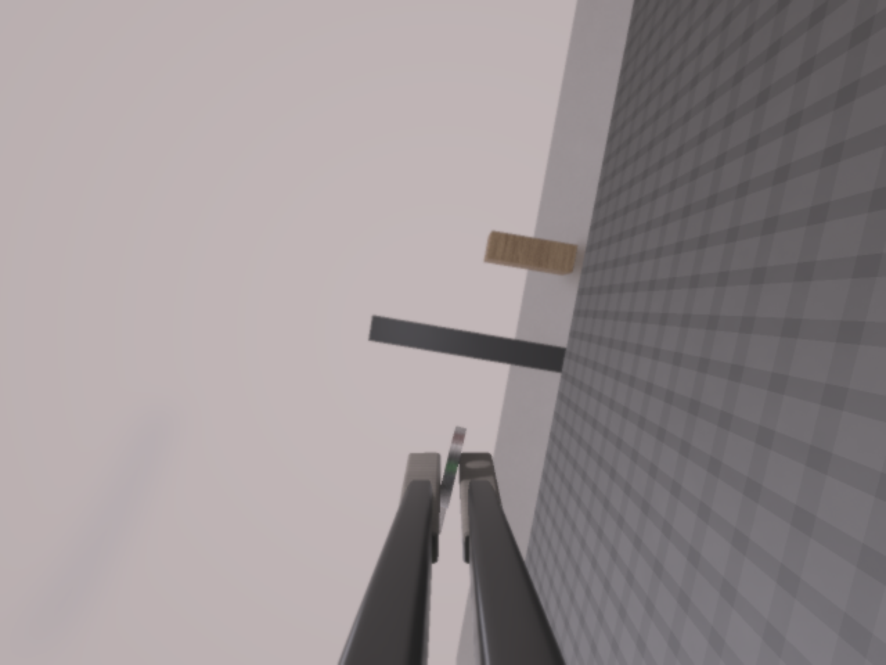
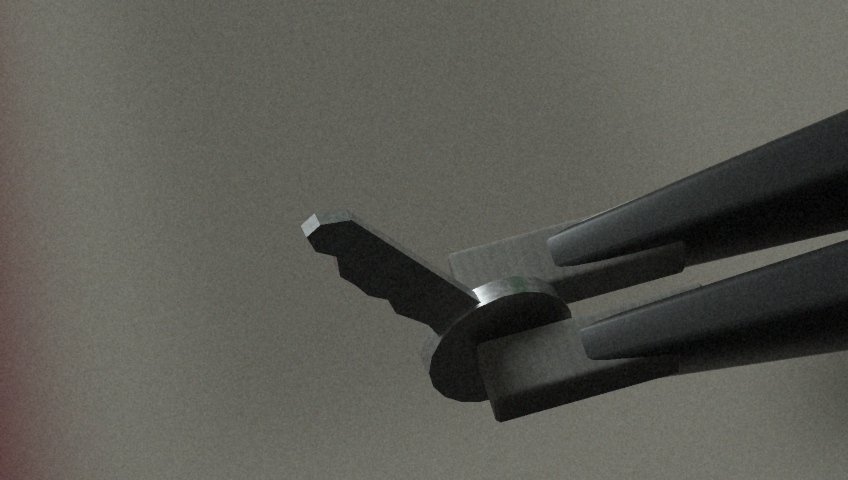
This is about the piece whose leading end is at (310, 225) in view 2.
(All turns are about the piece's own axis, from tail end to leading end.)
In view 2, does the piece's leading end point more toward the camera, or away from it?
toward
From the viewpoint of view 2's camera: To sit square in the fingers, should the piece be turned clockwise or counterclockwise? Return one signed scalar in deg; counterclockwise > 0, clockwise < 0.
-13
